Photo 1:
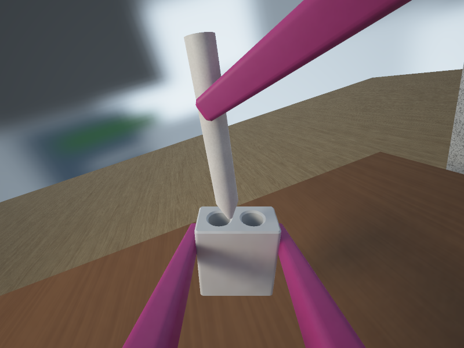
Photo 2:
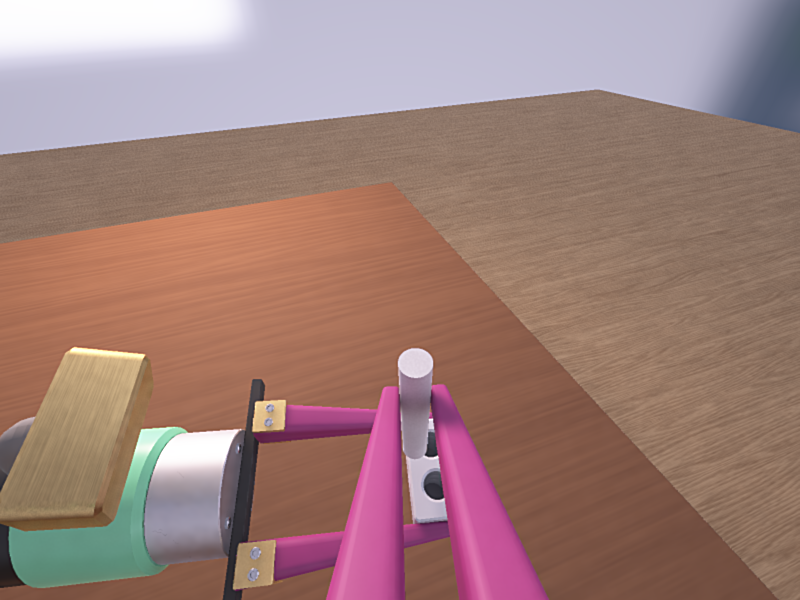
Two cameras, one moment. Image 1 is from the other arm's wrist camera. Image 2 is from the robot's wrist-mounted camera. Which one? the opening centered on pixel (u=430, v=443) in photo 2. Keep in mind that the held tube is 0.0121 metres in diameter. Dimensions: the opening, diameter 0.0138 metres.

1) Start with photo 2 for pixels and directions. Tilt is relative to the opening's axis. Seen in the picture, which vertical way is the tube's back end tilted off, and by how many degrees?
Up, 8°

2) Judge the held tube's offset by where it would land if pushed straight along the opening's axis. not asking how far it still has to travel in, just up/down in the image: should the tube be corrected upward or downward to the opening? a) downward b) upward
b

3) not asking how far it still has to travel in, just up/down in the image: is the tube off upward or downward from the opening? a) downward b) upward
a

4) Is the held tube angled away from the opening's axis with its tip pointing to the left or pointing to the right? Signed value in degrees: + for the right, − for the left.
0
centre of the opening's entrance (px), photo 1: [219, 217]
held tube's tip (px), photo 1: [229, 217]
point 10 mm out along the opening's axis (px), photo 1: [219, 204]
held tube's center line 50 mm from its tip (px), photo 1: [215, 129]
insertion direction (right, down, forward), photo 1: [0.00, 0.89, 0.45]
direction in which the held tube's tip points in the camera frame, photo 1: [0.13, 0.89, 0.44]
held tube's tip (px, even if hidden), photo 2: [414, 455]
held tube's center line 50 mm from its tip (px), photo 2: [415, 410]
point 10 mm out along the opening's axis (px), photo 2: [431, 438]
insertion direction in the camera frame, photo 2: [0.03, 0.56, 0.83]
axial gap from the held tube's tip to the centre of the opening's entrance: 7.7 mm
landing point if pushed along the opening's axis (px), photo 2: [414, 458]
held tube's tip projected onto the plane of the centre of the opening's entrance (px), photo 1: [229, 228]

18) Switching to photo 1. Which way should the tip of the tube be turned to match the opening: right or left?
Left

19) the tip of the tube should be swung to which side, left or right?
left
